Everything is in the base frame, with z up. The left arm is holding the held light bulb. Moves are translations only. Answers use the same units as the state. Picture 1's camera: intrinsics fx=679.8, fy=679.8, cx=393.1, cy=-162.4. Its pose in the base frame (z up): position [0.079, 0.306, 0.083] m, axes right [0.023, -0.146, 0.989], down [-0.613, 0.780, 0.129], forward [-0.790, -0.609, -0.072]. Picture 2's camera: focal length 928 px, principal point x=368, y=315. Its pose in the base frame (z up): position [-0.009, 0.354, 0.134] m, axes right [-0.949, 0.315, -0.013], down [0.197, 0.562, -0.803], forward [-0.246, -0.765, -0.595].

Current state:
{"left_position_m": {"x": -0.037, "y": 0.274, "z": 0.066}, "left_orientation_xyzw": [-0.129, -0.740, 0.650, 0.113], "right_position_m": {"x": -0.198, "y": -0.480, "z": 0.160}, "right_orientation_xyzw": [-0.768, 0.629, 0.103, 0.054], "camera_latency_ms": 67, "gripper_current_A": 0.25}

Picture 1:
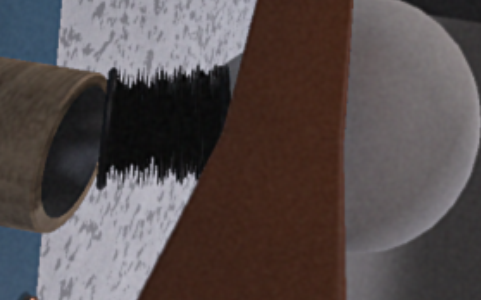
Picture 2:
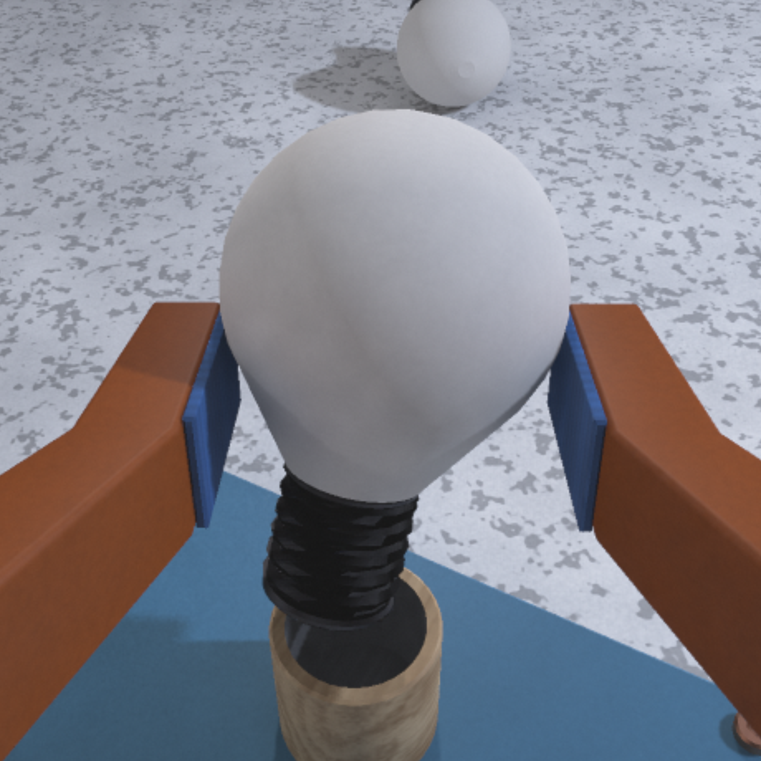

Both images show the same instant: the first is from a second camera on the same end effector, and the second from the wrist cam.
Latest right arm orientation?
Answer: [-0.768, 0.629, 0.103, 0.054]

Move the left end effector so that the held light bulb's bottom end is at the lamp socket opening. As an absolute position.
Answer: {"x": -0.040, "y": 0.277, "z": 0.063}

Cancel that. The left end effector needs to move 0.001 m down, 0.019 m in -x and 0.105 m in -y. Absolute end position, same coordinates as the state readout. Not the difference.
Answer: {"x": -0.056, "y": 0.169, "z": 0.065}
